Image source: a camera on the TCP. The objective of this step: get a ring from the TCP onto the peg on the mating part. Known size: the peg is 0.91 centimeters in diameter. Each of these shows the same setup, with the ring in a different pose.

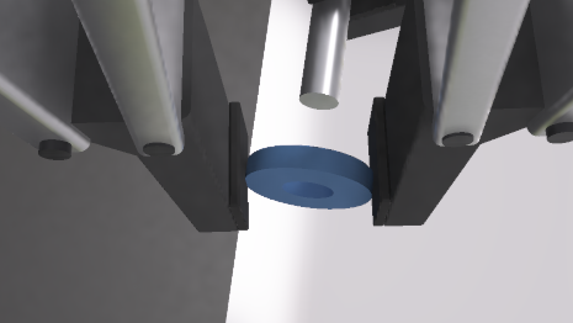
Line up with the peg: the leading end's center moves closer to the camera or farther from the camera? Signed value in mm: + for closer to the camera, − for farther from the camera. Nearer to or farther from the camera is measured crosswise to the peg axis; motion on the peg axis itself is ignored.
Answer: 2
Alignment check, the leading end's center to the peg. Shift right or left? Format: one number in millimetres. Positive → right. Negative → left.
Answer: 0
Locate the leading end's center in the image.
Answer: [310, 168]

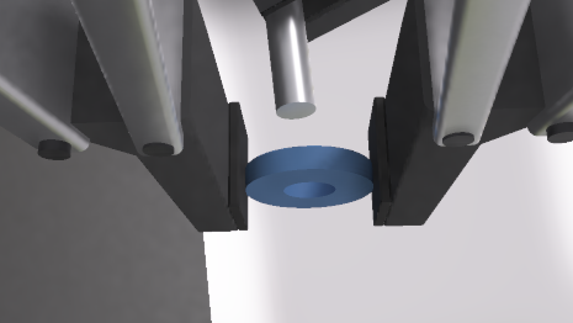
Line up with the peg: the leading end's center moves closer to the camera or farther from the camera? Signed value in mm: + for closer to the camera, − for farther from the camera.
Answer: 4
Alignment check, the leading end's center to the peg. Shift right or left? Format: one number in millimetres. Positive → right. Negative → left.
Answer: -1
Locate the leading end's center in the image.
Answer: [308, 168]

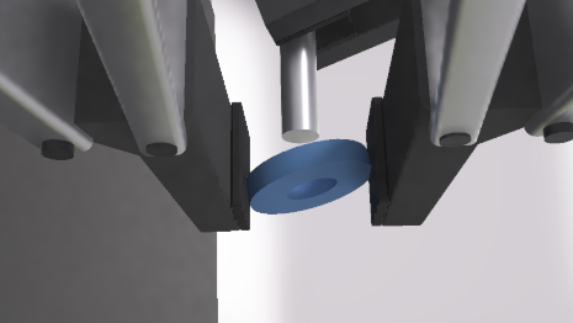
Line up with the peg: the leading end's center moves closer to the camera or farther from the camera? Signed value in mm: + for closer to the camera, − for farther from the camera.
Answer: -9
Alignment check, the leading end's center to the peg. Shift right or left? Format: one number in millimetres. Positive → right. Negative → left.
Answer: -1
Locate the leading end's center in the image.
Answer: [305, 168]

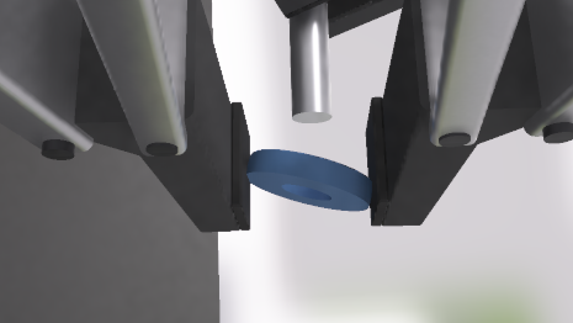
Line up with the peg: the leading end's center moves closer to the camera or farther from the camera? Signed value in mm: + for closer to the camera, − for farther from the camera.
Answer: 0
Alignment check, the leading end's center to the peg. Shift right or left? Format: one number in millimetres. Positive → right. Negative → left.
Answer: 0
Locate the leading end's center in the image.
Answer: [312, 170]

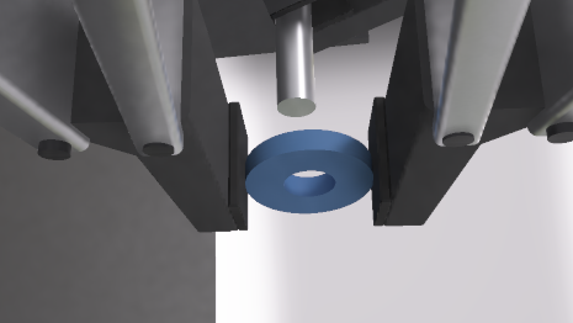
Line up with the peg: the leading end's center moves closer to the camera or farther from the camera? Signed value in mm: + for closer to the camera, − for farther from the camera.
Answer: 0
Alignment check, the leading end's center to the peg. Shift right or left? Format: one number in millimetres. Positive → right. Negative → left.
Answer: -2
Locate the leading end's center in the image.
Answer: [308, 164]

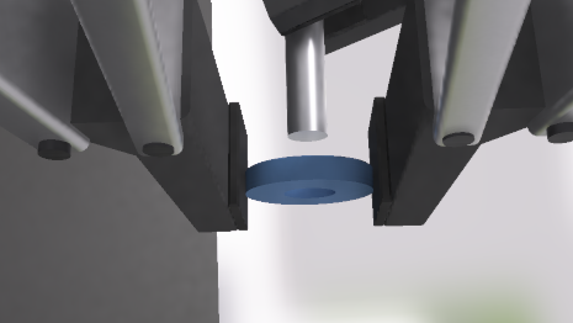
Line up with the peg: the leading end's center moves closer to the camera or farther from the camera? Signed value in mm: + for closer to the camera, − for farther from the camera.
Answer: 1
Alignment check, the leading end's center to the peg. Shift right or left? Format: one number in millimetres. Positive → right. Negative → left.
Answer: 0
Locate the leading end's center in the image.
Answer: [308, 170]

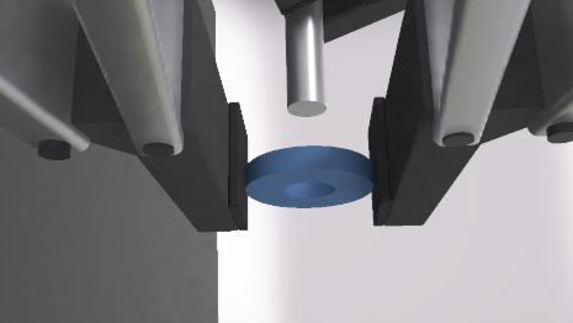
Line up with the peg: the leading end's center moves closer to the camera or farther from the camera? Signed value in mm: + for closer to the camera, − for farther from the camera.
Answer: 0
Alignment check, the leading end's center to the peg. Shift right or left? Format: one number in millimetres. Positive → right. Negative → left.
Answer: 0
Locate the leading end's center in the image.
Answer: [308, 168]

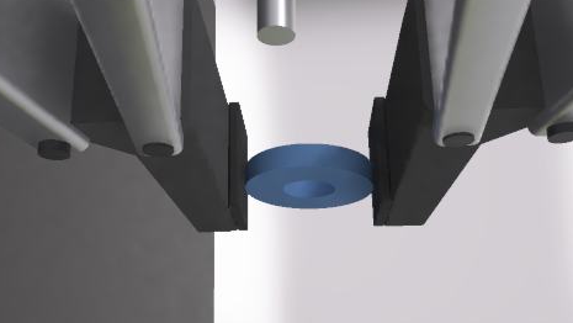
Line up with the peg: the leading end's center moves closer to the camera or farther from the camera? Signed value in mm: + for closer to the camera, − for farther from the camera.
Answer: 3
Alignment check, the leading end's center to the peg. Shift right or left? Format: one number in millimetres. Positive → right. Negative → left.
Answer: -7
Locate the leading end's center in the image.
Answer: [309, 167]
